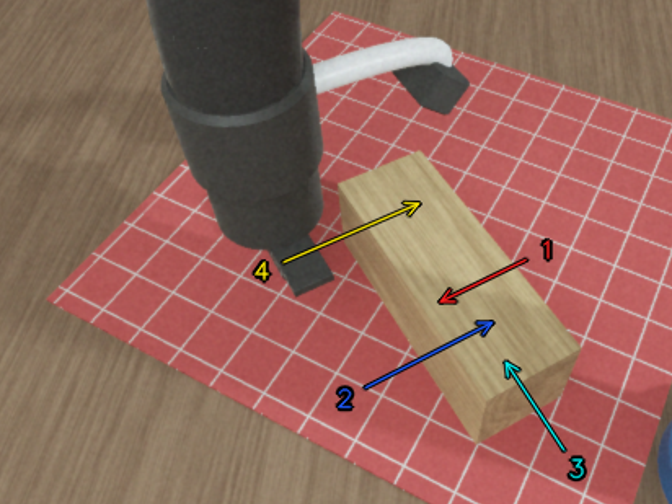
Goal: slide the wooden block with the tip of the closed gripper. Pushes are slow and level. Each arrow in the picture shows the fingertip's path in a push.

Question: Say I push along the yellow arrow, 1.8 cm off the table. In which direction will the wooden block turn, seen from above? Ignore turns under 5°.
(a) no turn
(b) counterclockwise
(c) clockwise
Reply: c
